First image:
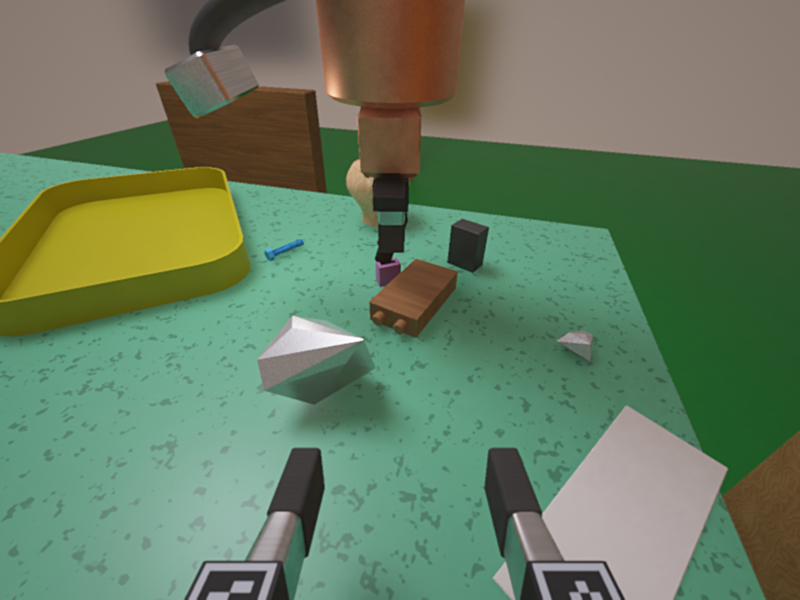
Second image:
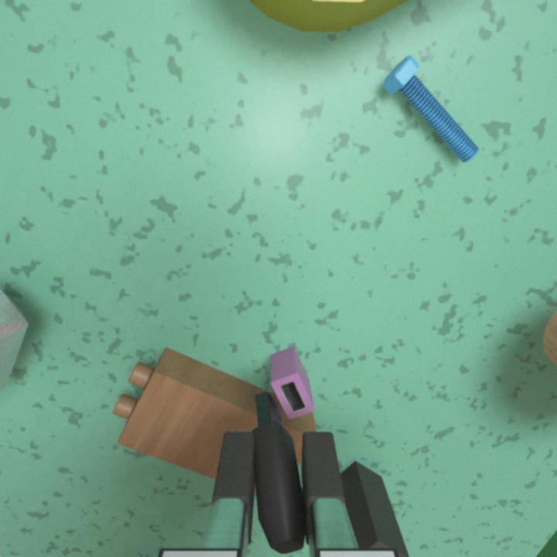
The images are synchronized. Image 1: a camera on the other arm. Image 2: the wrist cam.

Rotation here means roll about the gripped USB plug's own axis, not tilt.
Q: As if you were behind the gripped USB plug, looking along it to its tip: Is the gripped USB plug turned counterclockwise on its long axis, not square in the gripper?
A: yes
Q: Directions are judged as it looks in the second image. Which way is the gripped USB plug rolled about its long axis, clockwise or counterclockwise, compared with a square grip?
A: counterclockwise
